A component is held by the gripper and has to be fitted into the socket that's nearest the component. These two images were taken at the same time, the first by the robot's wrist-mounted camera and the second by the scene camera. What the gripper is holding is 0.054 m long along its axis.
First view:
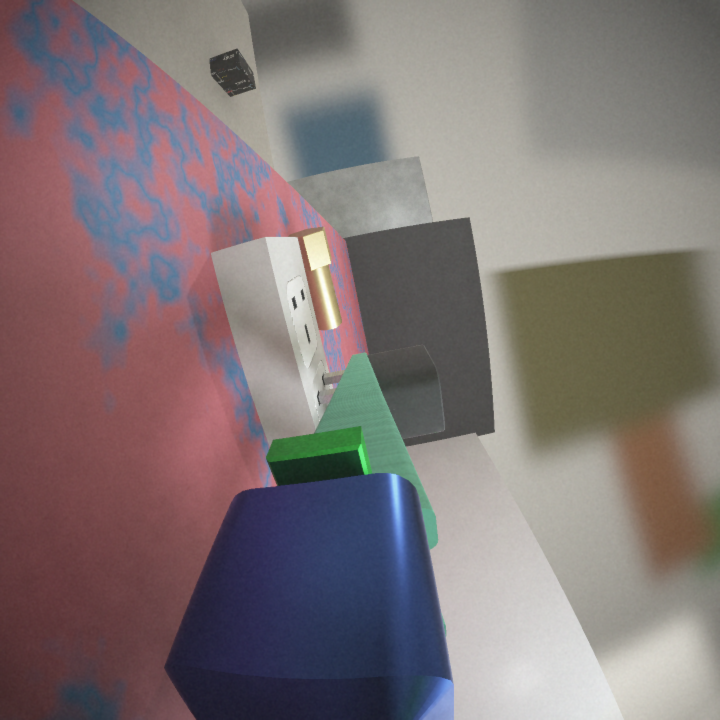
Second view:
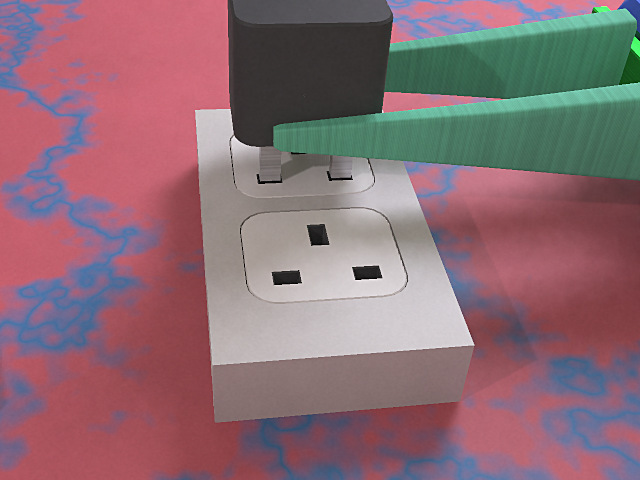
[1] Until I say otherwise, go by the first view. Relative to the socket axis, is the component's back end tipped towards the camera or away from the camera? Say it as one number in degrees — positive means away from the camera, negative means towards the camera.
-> 0.0

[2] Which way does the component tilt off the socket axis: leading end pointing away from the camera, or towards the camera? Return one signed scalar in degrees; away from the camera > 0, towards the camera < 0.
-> 0.0
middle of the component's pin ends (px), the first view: (326, 405)
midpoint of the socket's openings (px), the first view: (326, 405)
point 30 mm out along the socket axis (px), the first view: (385, 394)
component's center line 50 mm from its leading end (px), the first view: (425, 386)
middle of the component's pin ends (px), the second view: (300, 159)
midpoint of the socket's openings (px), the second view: (300, 159)
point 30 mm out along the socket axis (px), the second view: (304, 75)
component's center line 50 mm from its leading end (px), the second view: (308, 11)
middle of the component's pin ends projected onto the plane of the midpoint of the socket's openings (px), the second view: (300, 159)
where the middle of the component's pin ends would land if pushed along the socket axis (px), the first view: (325, 405)
